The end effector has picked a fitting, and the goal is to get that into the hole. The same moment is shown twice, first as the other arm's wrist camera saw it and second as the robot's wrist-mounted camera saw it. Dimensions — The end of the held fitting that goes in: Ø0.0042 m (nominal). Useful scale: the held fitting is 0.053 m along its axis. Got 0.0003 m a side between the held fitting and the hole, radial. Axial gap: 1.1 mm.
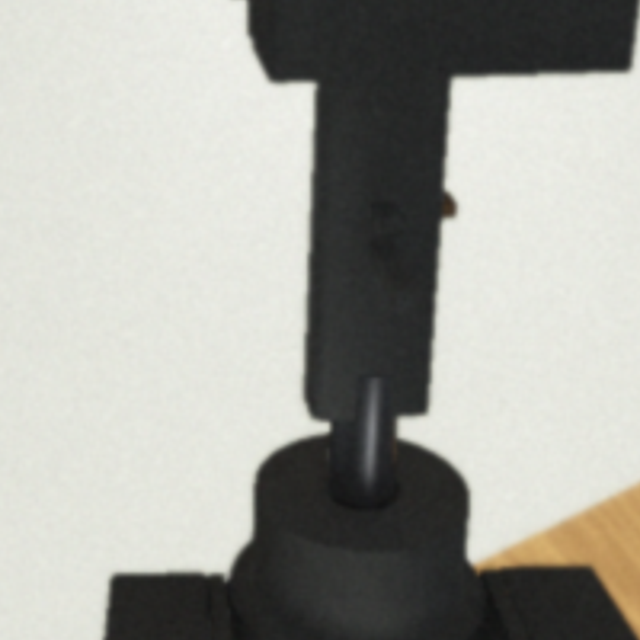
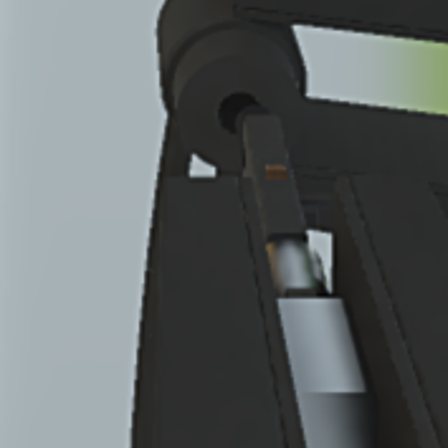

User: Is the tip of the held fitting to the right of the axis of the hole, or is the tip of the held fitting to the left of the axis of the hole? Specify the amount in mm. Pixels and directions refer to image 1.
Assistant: left, 0.1 mm

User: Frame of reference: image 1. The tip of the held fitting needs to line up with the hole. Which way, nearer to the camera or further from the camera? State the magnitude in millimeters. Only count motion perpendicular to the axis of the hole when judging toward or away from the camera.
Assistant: further, 1.6 mm

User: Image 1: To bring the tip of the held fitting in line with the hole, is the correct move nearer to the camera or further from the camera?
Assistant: further
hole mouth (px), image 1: [361, 488]
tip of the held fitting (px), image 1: [360, 486]
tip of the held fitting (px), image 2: [254, 122]
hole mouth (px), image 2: [239, 113]
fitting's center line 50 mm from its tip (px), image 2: [322, 432]
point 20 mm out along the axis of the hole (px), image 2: [258, 207]
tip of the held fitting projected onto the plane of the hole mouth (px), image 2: [253, 117]
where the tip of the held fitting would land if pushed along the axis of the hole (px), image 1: [359, 502]
